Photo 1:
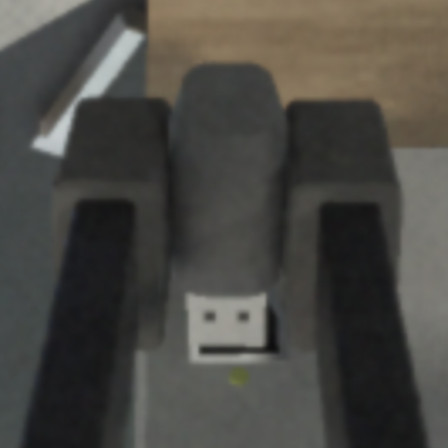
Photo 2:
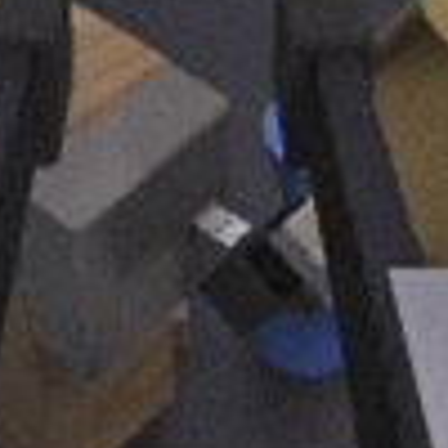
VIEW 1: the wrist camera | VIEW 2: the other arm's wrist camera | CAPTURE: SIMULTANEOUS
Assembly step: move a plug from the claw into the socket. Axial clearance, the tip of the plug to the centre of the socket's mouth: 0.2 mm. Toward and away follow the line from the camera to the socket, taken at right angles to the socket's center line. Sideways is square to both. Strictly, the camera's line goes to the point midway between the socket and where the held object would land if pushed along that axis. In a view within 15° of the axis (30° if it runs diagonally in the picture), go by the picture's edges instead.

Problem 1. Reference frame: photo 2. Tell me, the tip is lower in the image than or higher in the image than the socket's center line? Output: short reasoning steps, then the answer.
Tip at [204, 223], socket at [201, 224]
Gap along the axis ≈ 0.2 mm
Pushed straight in, it lands at [204, 222]
Its miss has a component of 3.0 px toward the top of the picture
Scale that way ≈ 4.1 px/mm
Offset = 3.0 / 4.1 = 0.7 mm
Answer: Higher
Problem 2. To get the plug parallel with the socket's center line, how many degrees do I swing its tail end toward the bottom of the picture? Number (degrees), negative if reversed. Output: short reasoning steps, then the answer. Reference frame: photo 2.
Tip at [204, 223]
30 mm back along its center line: [301, 287]
If it were straight, that would be at [301, 287]
The difference has a component of 0.0 px toward the top of the picture
At about 4.26 px/mm, that's 0.0 / 4.26 = 0.0 mm
Its tail end leans asin(0.0 / 30) = 0° that way
Answer: 0
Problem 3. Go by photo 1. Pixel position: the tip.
[226, 319]
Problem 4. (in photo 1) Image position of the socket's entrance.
[237, 323]
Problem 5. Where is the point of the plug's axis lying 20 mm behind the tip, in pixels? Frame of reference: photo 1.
[227, 203]
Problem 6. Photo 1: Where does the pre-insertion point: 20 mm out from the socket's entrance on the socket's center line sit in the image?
[240, 208]
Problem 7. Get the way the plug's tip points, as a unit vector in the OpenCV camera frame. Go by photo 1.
[-0.01, 0.63, 0.78]
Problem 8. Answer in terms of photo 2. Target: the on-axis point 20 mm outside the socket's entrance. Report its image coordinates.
[264, 266]
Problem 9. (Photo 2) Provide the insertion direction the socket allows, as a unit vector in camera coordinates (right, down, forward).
[-0.75, -0.44, 0.50]
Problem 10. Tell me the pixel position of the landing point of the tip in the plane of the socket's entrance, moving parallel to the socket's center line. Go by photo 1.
[226, 319]
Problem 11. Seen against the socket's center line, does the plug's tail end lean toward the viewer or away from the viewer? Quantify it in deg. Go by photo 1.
0 degrees
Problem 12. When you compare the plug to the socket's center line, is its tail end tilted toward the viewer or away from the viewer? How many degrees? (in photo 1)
0 degrees
